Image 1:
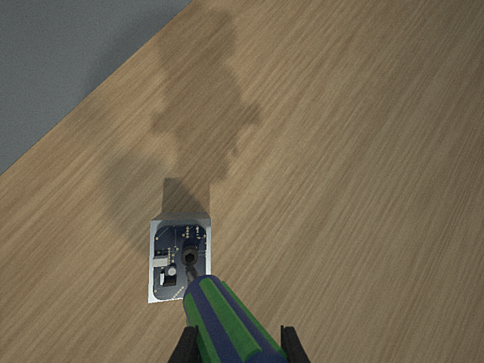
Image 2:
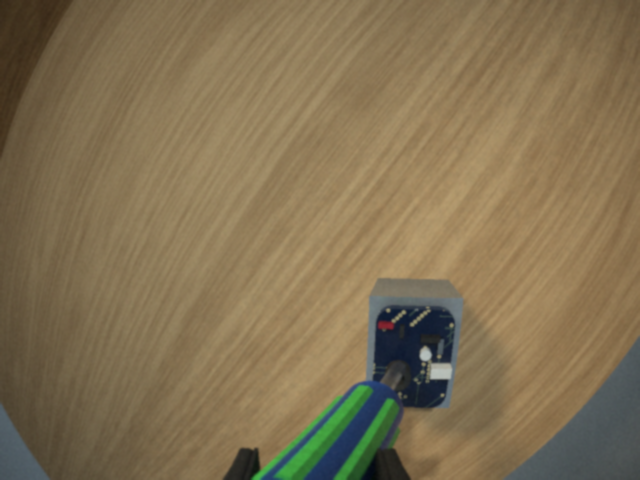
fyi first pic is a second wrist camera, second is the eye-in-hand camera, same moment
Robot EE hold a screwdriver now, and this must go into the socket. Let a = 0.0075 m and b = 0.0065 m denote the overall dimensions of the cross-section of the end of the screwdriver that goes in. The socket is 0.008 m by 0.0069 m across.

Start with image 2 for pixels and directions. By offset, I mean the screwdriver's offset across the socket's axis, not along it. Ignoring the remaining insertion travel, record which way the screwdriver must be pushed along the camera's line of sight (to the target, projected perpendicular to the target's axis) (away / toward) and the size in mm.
Away, 7.9 mm

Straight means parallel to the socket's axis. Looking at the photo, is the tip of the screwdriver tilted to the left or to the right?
To the right.
